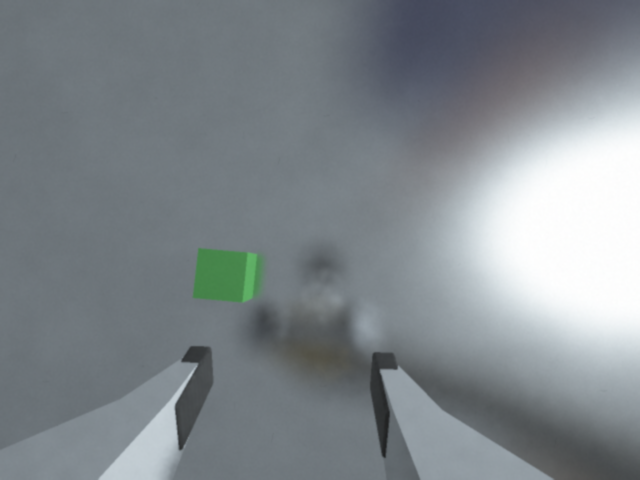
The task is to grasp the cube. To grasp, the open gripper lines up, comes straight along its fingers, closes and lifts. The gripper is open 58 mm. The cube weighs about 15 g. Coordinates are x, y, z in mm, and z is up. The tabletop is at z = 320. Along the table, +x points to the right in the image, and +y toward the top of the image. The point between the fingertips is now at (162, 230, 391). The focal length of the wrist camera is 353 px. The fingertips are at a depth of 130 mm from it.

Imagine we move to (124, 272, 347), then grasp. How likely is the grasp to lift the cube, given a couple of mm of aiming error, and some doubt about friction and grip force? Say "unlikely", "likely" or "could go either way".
could go either way

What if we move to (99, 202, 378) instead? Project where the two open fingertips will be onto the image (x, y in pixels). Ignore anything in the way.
(64, 425) and (208, 430)
